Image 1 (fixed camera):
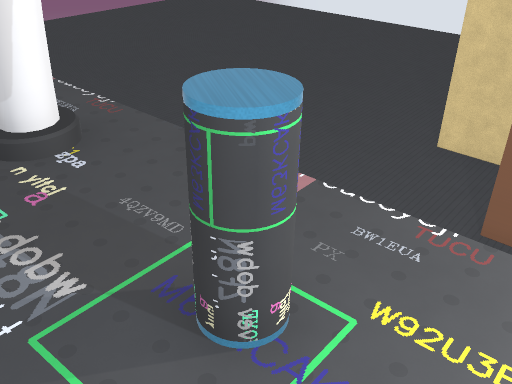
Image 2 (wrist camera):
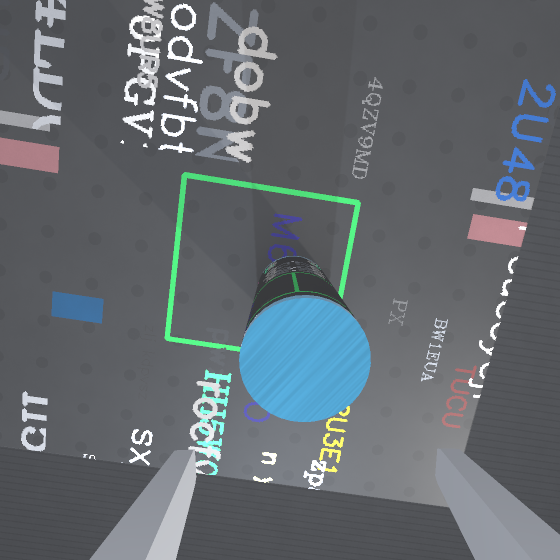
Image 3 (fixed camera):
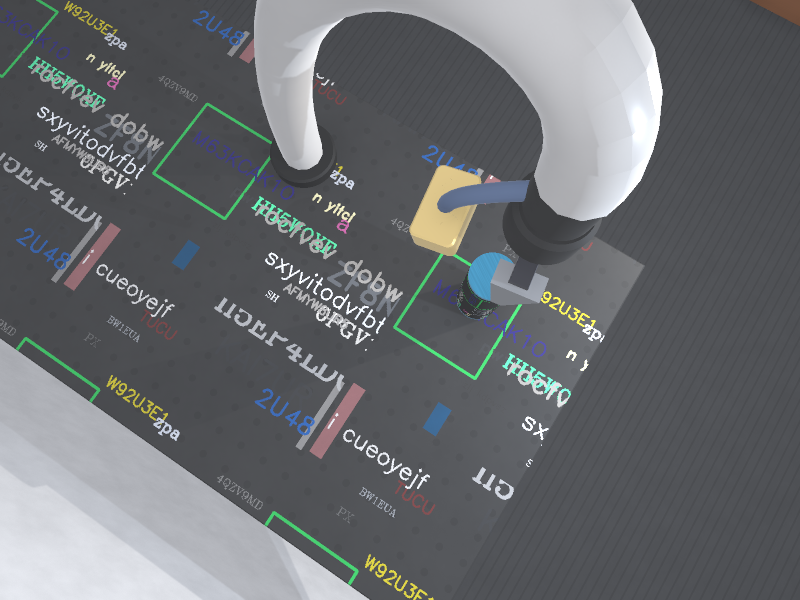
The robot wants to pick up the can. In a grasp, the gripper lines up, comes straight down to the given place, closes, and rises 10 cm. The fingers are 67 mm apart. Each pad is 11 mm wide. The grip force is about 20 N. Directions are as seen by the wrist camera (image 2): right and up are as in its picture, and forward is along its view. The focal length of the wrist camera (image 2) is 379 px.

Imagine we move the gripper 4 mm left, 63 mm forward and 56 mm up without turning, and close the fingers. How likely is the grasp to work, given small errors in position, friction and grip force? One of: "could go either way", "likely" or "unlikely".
unlikely

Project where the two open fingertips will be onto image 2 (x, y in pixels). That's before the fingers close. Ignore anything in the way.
(218, 269) and (369, 269)

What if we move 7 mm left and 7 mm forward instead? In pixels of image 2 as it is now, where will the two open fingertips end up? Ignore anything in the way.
(176, 452) and (403, 451)

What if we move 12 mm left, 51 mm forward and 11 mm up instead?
(193, 376) and (356, 375)

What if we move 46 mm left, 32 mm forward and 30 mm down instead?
(88, 502) and (273, 501)

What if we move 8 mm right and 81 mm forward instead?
(248, 383) and (384, 382)
